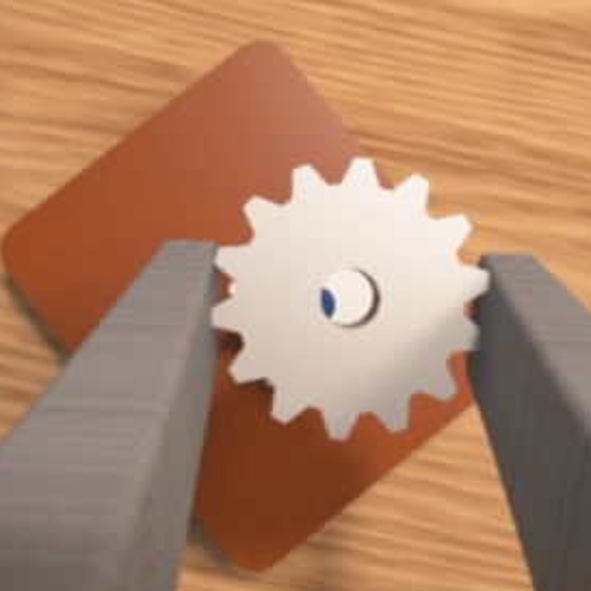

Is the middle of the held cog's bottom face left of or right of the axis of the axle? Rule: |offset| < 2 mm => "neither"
right
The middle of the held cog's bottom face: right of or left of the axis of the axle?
right
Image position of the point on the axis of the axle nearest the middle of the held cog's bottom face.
(320, 300)
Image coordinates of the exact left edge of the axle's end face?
(301, 304)
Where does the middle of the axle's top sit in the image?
(316, 304)
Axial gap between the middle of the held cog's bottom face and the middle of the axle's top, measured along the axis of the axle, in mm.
Can't tell exactly from nearly end-on: roughly 11 to 25 mm. A side view would help.
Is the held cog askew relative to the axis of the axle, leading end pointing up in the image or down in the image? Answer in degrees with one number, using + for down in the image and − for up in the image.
-4
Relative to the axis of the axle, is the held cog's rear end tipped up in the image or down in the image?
down
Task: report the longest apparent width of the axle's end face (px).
31
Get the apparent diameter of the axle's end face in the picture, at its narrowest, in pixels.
30
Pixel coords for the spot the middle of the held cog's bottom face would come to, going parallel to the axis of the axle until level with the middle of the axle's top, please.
(337, 301)
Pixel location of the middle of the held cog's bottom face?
(344, 296)
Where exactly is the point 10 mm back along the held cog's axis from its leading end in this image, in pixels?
(350, 298)
